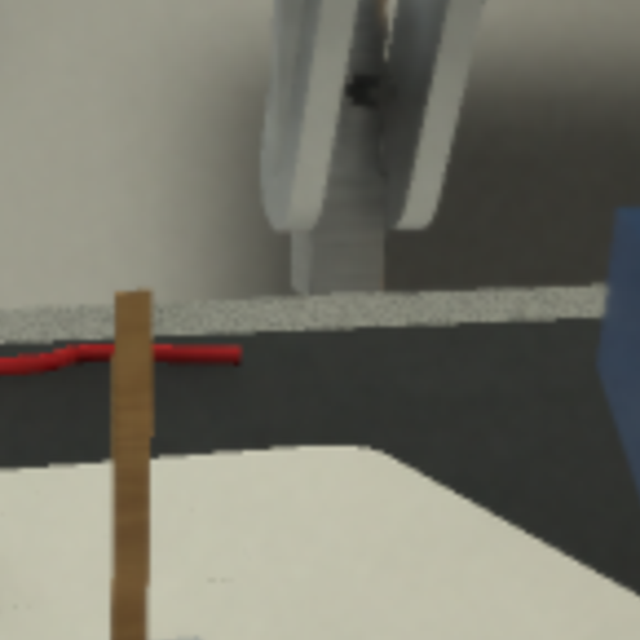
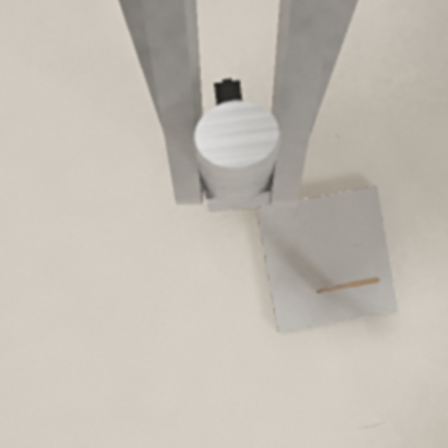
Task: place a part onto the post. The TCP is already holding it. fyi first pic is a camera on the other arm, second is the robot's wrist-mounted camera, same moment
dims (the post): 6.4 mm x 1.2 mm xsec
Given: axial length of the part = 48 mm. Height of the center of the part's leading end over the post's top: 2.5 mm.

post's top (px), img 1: (133, 291)
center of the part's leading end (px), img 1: (336, 291)
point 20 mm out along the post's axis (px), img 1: (135, 160)
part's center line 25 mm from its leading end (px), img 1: (343, 120)
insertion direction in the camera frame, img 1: [-0.01, 0.97, 0.22]
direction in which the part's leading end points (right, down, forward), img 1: [-0.01, 0.97, 0.22]
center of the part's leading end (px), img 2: (236, 192)
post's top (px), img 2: (364, 282)
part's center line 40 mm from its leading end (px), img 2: (236, 147)
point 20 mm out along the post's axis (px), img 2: (384, 278)
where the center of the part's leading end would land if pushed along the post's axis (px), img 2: (236, 194)
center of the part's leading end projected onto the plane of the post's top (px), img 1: (336, 308)
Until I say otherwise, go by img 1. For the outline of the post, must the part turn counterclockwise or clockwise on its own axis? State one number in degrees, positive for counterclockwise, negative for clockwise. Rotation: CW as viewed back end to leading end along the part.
3.0
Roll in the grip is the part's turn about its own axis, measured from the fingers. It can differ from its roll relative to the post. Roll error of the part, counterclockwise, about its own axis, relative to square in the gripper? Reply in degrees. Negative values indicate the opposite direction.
7.8
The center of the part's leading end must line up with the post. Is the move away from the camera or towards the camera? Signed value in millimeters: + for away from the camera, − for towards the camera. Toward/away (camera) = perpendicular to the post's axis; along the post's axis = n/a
10.7
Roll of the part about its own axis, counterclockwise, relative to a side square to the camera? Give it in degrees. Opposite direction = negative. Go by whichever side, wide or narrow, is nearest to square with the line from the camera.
25.2
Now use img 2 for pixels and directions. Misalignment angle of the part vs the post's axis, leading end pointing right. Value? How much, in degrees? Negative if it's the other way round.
0.0
